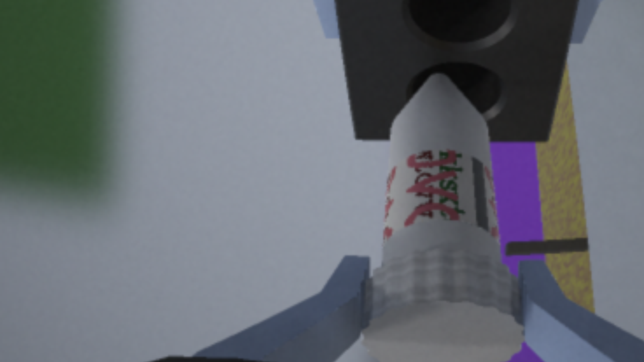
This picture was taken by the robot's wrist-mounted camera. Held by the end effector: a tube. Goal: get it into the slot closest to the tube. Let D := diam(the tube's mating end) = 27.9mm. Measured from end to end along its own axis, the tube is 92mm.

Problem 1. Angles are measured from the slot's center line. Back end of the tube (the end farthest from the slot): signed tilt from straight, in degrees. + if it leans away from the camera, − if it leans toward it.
-11°

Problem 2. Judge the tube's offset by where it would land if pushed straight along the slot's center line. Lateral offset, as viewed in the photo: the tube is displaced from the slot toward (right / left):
Left

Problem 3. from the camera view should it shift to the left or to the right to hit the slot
to the right

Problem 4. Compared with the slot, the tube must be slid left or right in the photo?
Right

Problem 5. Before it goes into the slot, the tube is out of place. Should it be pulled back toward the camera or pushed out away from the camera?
Pushed out

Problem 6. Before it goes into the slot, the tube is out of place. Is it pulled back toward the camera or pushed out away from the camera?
Pulled back

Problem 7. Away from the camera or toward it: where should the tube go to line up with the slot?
Away from it
